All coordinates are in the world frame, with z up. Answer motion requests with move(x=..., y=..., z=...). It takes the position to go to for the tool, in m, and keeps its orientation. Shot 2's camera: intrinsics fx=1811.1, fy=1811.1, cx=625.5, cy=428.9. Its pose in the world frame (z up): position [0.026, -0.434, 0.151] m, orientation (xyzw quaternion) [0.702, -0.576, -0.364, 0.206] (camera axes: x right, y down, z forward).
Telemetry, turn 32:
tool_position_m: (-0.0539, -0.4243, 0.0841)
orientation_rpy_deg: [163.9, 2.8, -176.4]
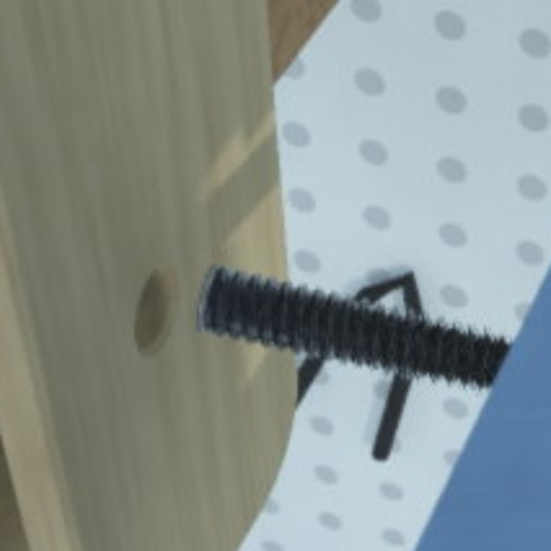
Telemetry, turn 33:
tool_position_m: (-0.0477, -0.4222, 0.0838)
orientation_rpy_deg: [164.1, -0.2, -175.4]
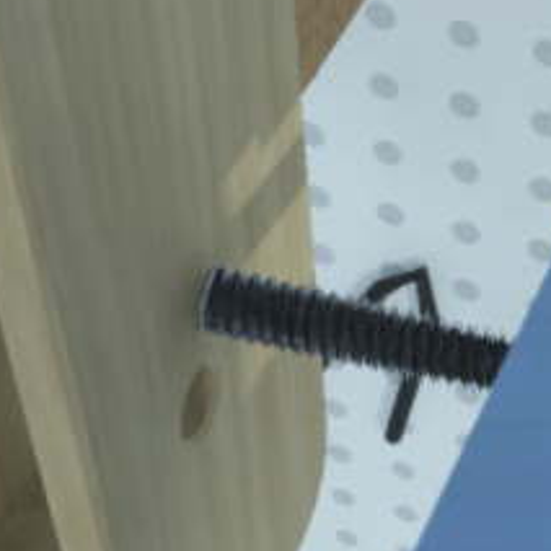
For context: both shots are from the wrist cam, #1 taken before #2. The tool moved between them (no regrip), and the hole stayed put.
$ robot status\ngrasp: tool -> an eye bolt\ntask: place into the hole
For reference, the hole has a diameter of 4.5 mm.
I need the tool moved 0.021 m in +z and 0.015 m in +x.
move(x=-0.0327, y=-0.4222, z=0.1048)

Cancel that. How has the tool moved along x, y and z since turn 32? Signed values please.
(0.0062, 0.0021, -0.0003)

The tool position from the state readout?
(-0.0477, -0.4222, 0.0838)
